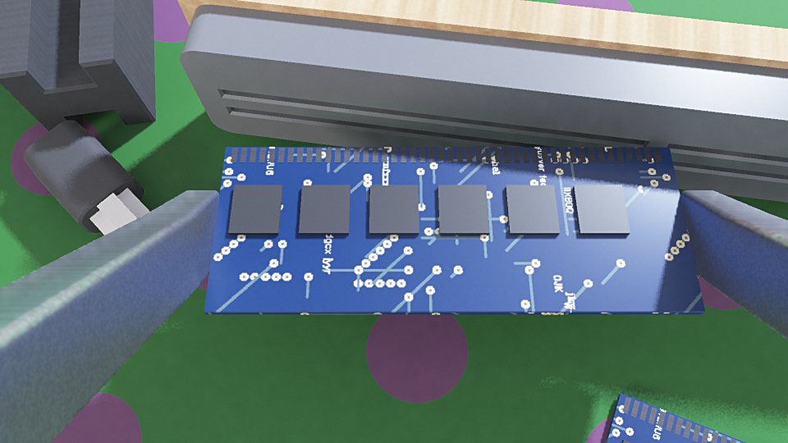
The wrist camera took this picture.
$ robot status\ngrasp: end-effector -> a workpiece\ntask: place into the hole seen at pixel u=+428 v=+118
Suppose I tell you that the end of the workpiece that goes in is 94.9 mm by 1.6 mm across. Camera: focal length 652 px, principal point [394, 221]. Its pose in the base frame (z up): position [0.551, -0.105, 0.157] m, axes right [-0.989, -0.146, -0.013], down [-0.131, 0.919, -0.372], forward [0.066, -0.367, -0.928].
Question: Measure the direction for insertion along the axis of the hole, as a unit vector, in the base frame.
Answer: [0.00, -1.00, 0.00]
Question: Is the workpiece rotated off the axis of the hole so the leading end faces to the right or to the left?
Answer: left
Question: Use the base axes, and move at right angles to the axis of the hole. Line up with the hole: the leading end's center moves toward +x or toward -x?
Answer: +x
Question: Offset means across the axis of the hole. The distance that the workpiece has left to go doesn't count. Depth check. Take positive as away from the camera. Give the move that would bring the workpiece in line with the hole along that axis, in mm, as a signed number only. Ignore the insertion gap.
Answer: +3.4
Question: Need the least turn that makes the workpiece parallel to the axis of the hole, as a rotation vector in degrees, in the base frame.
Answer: [-4, 0, -8]
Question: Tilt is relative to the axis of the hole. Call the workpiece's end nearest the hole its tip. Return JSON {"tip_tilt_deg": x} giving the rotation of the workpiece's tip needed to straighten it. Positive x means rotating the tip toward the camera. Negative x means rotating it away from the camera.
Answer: {"tip_tilt_deg": 4}
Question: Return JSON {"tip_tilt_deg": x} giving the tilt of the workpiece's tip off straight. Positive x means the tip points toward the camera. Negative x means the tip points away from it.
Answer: {"tip_tilt_deg": -4}
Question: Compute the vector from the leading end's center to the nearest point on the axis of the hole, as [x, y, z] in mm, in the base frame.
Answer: [5.0, 0.0, -3.3]
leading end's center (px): [447, 148]
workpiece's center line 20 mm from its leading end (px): [451, 232]
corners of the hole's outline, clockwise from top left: [228, 91], [638, 141], [634, 146], [230, 97]
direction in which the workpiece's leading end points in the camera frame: [0.00, -0.90, 0.44]
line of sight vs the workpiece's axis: 58°
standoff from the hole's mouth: 8.7 mm
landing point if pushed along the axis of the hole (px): [452, 113]
